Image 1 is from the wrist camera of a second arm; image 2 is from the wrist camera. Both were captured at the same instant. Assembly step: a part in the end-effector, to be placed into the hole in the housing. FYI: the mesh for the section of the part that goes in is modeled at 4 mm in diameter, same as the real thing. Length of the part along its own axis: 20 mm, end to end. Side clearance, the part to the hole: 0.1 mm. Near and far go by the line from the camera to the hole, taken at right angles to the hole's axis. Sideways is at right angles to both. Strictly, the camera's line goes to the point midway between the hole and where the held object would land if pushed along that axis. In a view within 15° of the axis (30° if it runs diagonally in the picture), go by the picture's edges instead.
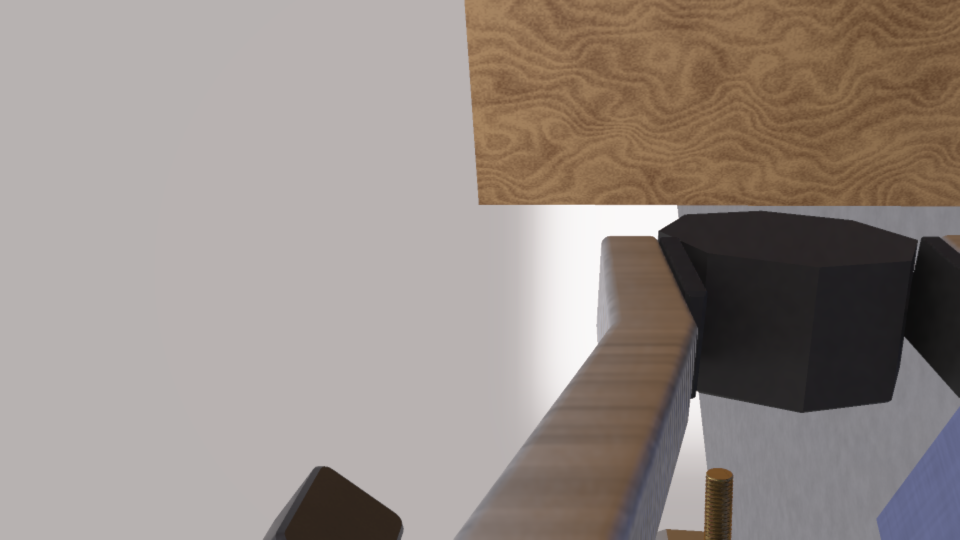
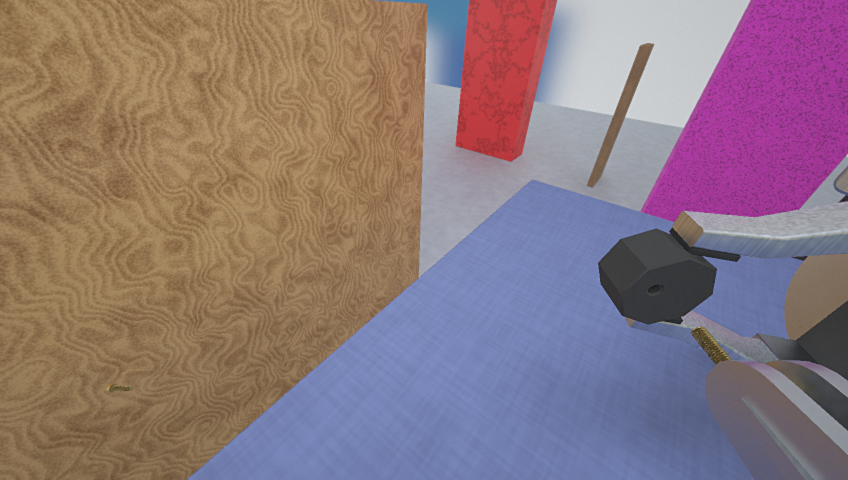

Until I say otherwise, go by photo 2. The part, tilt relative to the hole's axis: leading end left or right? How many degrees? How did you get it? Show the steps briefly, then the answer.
Leading end at (697, 330)
10 mm back along its center line: (723, 362)
If it were straight, that would be at (724, 361)
The difference has a component of 1.8 px left
At about 4.42 px/mm, that's 1.8 / 4.42 = 0.4 mm
Its back end leans asin(0.4 / 10) = 2° that way, so its leading end points right
Answer: 2° right

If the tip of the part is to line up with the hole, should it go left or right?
left

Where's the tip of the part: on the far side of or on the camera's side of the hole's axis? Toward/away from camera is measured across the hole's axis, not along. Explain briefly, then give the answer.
Photo 2: leading end at (697, 330), hole at (655, 290)
Photo 1: leading end at (719, 473), hole at (749, 351)
Let g be the gap along the axis, d the offset away from photo 2's camera, and s the offset to the right in photo 2
s ≈ 1.5 mm
In photo 2 it looks 14.4 mm out along the axis: 0.82 g + 0.58 d = 14.4
In photo 1 it looks -2.5 mm across the axis (right is positive): 0.82 d - 0.57 s = -2.5
Solving: g = 19.0 mm, d = -2.0 mm
Answer: camera's side
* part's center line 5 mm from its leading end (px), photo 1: (718, 504)
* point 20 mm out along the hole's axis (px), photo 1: (736, 481)
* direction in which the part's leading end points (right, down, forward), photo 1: [-0.04, -0.97, -0.25]
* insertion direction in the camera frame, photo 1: [0.02, -0.97, -0.26]
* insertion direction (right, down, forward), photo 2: [0.00, -0.57, 0.82]
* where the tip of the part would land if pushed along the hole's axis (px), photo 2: (657, 285)
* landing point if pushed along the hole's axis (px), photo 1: (731, 349)

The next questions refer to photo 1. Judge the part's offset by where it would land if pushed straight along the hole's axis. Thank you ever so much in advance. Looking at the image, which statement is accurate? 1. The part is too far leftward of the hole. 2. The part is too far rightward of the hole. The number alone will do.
1
